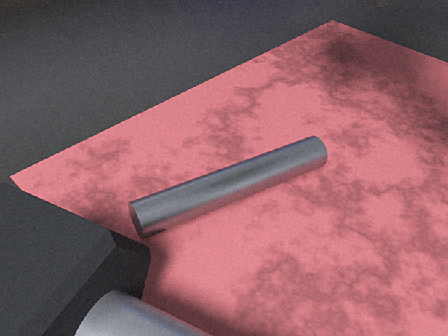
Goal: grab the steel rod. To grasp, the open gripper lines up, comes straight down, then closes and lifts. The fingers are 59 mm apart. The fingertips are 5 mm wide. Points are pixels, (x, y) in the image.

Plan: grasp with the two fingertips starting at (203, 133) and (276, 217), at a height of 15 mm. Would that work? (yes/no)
no
